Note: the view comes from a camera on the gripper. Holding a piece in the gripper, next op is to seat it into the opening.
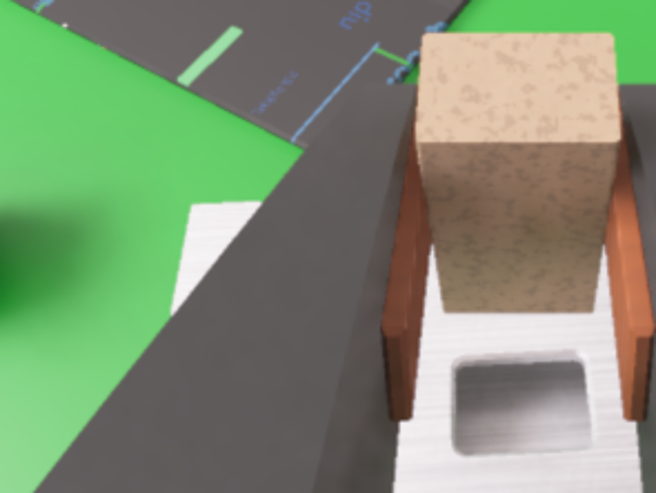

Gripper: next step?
Tilt the piece's tail end 5 degrees away from the viewer, pivoting on its tip. Roll it 3 degrees anticlockwise, as seen from its tail end. Then slide it straight in.

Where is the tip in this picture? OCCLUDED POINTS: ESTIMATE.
[518, 266]

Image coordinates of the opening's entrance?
[522, 401]

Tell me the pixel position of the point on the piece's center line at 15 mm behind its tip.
[518, 179]

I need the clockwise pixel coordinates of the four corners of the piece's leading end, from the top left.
[446, 222], [590, 221], [594, 314], [441, 314]

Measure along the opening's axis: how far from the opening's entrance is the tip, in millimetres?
27.9 mm
